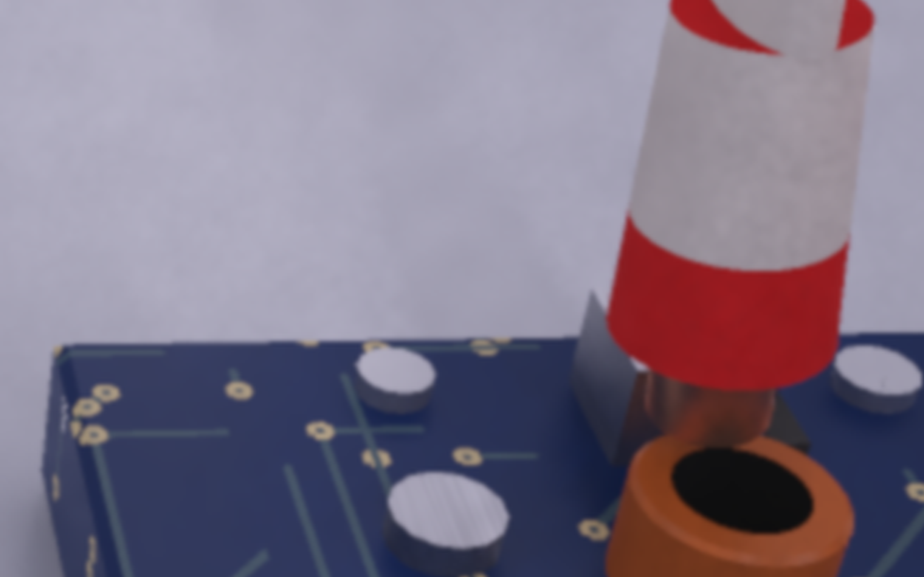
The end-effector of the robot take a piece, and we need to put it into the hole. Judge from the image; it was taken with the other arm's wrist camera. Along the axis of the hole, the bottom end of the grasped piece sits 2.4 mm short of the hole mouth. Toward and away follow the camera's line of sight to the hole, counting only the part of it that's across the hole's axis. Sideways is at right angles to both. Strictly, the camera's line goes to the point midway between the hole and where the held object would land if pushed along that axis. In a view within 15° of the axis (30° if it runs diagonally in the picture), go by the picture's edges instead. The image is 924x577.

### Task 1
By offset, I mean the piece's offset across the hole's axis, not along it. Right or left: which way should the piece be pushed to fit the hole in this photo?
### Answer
It should be pushed to the right.
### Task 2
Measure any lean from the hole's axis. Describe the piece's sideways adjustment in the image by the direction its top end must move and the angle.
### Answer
Right, 5.6°
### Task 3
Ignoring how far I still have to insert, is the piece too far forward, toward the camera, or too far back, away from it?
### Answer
It's too far back.
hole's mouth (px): (742, 490)
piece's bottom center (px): (706, 414)
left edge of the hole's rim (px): (671, 469)
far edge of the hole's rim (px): (752, 452)
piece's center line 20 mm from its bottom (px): (754, 113)
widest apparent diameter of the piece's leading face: 127 px
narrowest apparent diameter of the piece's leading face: 67 px
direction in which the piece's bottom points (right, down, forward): [0.06, 0.84, 0.54]
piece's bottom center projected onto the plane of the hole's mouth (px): (697, 446)
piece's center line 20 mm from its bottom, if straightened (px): (792, 119)
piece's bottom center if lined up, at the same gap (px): (752, 457)
